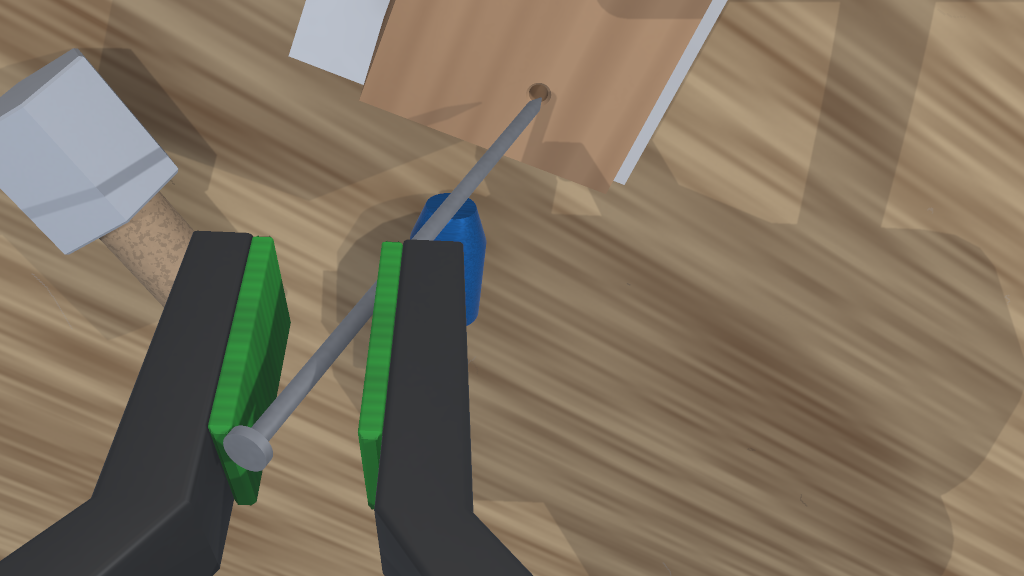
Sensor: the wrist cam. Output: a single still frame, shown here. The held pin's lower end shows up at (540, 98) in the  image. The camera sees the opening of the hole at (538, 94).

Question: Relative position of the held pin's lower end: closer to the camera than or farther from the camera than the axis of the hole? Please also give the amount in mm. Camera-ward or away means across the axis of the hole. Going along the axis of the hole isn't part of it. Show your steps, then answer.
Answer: Tip at (540, 98), hole at (538, 94)
Gap along the axis ≈ 5.4 mm
Pushed straight in, it lands at (540, 81)
Its miss has a component of 13.2 px closer to the camera
Scale that way ≈ 6.87 px/mm
Offset = 13.2 / 6.87 = 1.9 mm
Answer: closer, 1.9 mm
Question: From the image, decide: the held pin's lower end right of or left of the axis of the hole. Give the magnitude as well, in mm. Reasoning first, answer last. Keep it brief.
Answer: Tip at (540, 98), hole at (538, 94)
Gap along the axis ≈ 5.4 mm
Pushed straight in, it lands at (540, 81)
Its miss has a component of 2.2 px right
Scale that way ≈ 7.38 px/mm
Offset = 2.2 / 7.38 = 0.3 mm
Answer: right, 0.3 mm
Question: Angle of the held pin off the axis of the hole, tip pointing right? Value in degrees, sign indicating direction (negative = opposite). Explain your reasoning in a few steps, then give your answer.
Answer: Tip at (540, 98)
50 mm back along its center line: (355, 319)
If it were straight, that would be at (553, 331)
The difference has a component of 199.4 px left
At about 10.85 px/mm, that's 199.4 / 10.85 = 18.4 mm
Its rear end leans asin(18.4 / 50) = 22° that way, so its tip points right
Answer: 22
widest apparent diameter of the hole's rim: 19 px
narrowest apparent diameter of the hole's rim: 18 px
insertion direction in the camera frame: [0.00, -0.58, 0.82]
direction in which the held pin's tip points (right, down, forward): [0.37, -0.56, 0.75]
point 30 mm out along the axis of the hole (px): (543, 206)
